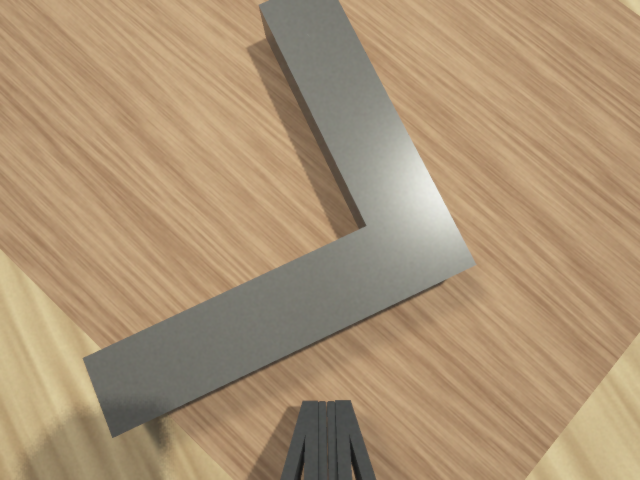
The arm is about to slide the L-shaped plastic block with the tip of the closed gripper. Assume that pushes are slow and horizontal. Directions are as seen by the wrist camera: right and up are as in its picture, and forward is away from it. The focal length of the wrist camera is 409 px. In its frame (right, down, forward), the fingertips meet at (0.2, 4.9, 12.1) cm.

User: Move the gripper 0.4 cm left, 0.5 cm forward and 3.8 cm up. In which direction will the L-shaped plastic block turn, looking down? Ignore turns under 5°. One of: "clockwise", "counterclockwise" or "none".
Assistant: none
